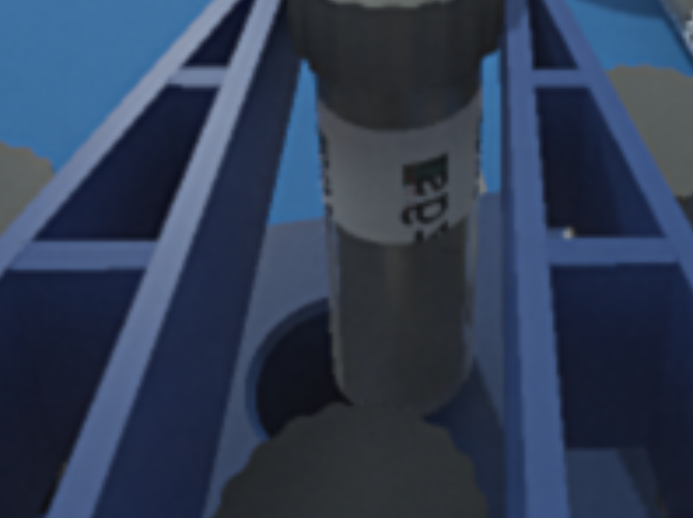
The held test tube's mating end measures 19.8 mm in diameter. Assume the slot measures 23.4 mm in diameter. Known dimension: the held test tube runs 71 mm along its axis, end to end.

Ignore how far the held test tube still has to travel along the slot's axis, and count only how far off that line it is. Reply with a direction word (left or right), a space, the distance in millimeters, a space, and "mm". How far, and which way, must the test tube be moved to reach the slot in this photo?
left 9.2 mm
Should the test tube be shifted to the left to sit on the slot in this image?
Yes
